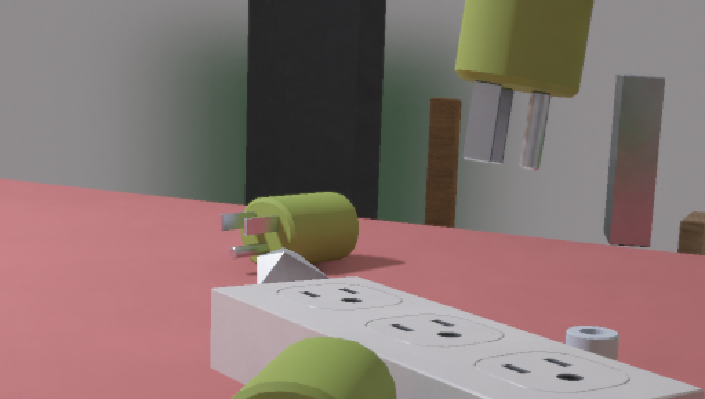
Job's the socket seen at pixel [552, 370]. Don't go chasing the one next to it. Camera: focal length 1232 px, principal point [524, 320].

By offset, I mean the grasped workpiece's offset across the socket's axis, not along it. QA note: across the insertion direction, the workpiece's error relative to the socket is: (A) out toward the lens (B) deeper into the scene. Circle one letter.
B

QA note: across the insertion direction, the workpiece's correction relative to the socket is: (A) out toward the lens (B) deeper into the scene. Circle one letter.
A

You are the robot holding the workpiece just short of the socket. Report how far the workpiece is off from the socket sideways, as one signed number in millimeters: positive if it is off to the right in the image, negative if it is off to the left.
-14 mm

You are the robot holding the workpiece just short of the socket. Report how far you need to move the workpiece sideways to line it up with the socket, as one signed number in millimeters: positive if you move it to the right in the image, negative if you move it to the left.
+14 mm

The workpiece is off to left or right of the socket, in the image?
Left

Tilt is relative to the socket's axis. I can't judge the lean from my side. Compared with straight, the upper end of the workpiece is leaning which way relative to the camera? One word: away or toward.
away

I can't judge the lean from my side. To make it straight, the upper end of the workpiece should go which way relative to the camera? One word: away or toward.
toward

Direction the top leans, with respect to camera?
Away from the camera.

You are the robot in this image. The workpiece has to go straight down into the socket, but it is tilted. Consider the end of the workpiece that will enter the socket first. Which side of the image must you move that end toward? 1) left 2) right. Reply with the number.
2

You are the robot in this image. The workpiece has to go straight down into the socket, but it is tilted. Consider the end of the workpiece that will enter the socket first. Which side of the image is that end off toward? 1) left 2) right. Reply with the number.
1
